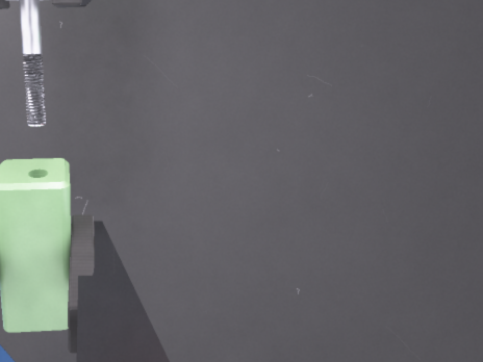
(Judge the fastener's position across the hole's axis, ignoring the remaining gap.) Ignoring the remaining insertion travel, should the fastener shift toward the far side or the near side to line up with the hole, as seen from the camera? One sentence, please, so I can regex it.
It should shift toward the far side.
